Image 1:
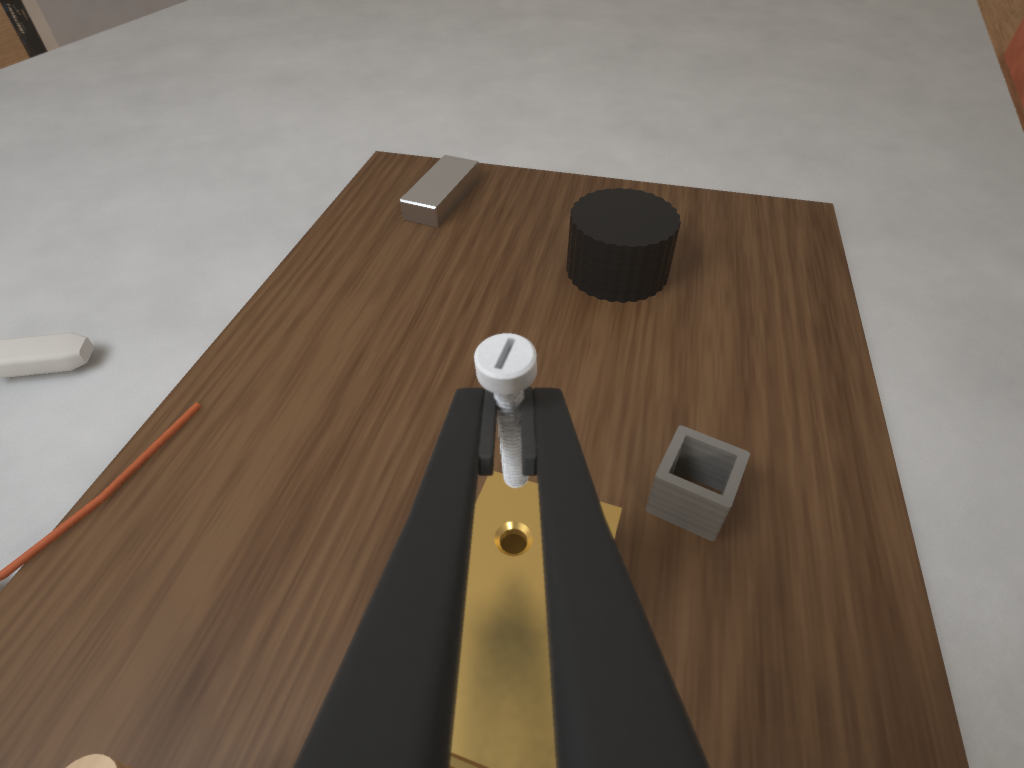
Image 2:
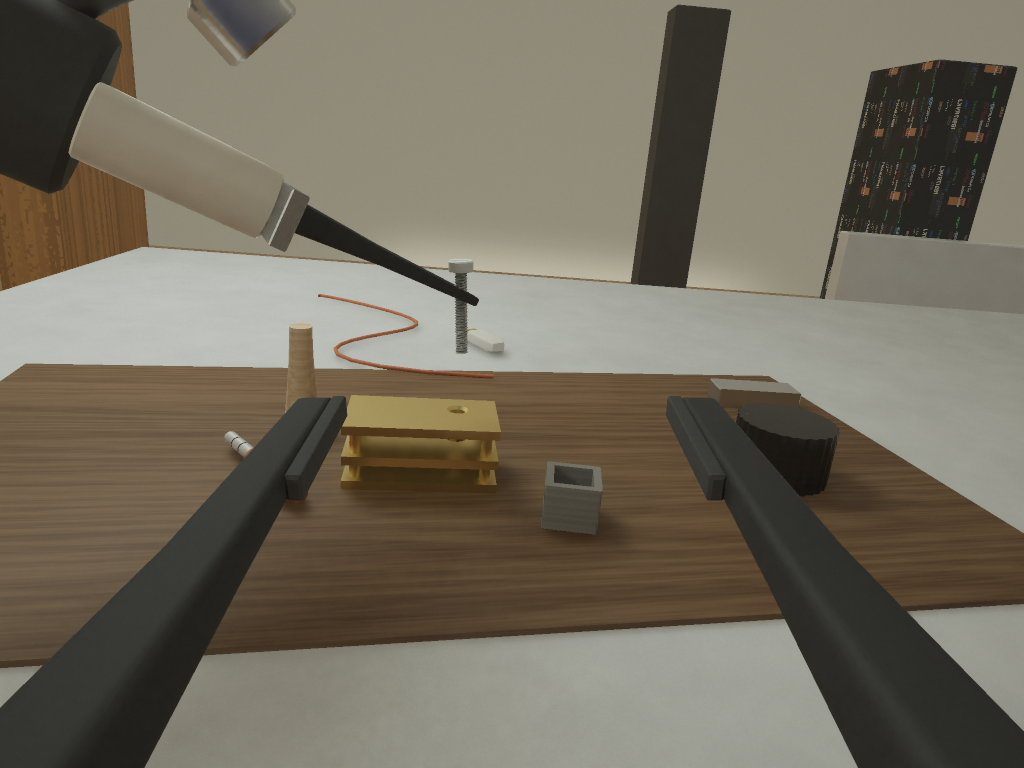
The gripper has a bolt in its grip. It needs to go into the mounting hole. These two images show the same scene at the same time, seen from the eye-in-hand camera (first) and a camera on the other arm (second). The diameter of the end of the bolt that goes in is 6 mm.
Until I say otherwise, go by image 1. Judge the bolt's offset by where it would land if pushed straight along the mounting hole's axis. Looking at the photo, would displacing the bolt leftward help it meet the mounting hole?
Yes
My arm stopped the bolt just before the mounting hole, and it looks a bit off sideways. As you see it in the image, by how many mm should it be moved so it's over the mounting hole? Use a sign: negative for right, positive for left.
+1 mm
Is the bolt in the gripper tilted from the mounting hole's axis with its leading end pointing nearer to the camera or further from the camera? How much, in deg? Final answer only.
3 degrees further
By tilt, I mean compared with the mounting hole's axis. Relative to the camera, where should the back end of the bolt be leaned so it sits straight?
Away from the camera
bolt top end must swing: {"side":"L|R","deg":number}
{"side":"R","deg":3}
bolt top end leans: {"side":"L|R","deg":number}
{"side":"L","deg":3}
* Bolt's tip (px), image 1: (516,477)
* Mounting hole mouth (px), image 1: (513,538)
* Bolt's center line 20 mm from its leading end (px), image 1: (511,427)
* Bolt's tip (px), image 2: (461,352)
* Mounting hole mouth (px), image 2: (457,409)
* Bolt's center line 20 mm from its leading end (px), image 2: (461,310)
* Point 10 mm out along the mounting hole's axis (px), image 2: (458,389)
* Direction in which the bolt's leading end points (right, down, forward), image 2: [-0.01, 0.95, 0.30]
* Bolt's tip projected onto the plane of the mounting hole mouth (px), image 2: (458,410)
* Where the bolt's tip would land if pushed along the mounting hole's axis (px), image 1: (515,538)
